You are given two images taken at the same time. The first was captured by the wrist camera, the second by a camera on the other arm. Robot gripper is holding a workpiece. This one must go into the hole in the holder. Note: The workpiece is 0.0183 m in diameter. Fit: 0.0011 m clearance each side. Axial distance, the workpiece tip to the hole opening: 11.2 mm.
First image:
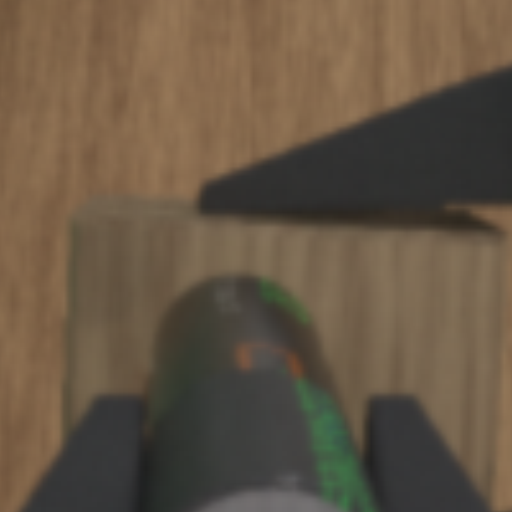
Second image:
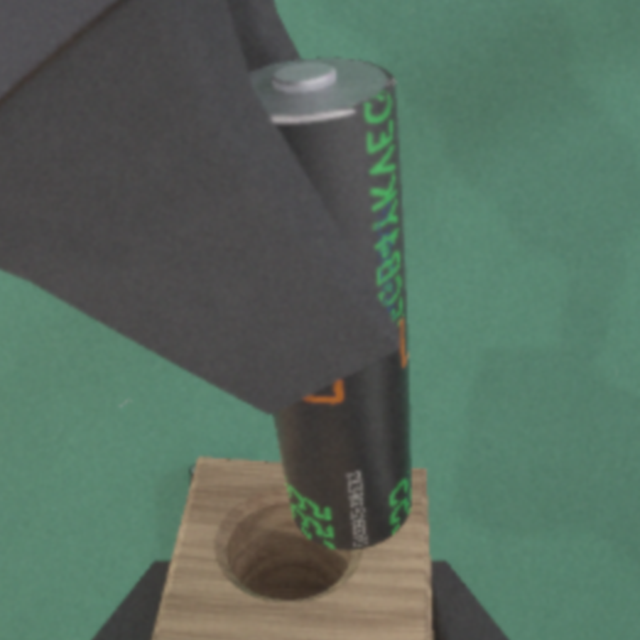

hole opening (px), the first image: [228, 419]
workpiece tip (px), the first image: [236, 354]
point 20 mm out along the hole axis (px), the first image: [227, 459]
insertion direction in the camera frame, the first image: [-0.02, 0.14, 0.99]
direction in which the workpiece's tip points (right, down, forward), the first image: [-0.05, 0.05, 1.00]
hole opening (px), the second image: [288, 542]
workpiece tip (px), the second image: [351, 503]
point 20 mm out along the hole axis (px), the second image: [285, 457]
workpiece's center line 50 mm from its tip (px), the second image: [319, 211]
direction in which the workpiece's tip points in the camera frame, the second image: [0.11, 0.82, 0.56]
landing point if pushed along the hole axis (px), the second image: [349, 547]
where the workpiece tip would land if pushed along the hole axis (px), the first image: [236, 337]
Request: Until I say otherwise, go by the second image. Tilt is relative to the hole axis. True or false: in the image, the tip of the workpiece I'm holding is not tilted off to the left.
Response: True
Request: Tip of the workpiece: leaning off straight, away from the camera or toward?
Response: Away
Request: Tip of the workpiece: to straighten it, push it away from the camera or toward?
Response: Toward
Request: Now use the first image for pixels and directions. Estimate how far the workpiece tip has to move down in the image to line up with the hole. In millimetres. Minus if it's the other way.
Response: +9.7
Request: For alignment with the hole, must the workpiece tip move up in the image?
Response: no
